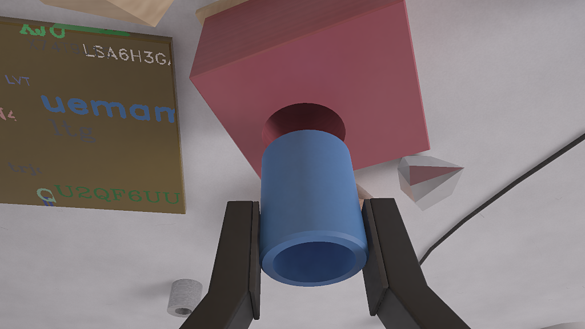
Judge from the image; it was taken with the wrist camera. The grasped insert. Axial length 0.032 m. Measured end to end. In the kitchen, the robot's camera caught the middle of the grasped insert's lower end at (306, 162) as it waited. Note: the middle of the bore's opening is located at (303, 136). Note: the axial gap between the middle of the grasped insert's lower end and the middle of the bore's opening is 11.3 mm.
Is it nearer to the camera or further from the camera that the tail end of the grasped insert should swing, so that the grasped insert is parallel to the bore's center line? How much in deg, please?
0°

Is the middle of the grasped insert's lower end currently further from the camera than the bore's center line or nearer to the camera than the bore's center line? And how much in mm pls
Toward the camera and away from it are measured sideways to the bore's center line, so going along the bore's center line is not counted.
0.0 mm

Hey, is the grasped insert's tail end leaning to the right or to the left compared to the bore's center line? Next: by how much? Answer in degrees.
0°
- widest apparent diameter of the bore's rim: 84 px
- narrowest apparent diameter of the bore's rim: 61 px
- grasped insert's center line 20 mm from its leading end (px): (310, 220)
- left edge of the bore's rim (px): (262, 139)
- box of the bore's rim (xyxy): [262, 102, 345, 164]
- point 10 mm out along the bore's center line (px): (305, 159)
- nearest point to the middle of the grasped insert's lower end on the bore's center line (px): (305, 162)
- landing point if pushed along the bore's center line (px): (303, 136)
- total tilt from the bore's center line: 0°
